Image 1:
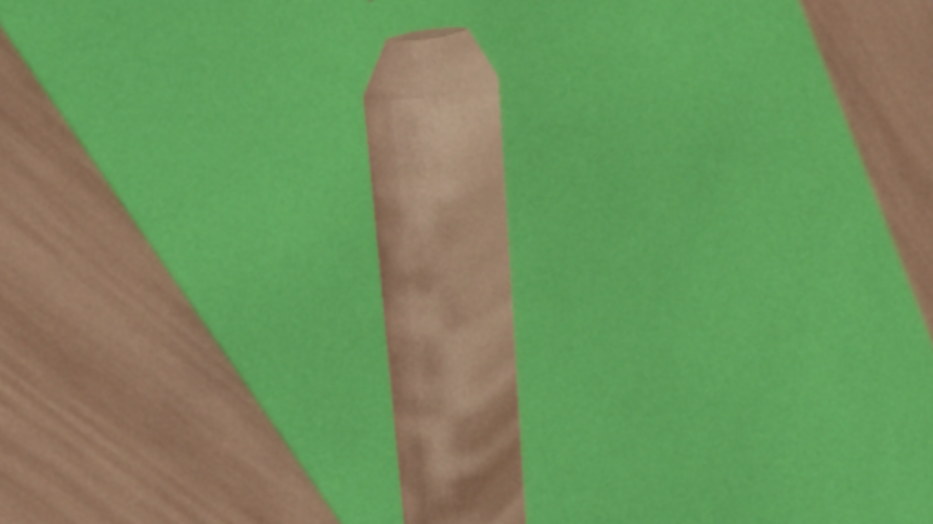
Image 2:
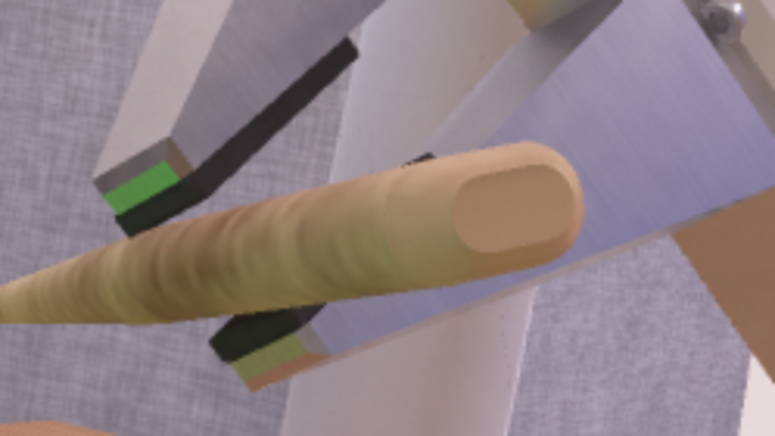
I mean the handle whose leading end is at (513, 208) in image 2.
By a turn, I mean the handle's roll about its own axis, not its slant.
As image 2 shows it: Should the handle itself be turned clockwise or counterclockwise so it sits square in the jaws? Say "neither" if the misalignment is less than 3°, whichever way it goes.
counterclockwise
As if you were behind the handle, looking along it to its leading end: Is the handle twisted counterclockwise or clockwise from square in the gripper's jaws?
counterclockwise
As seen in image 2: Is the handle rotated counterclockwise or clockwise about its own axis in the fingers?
clockwise
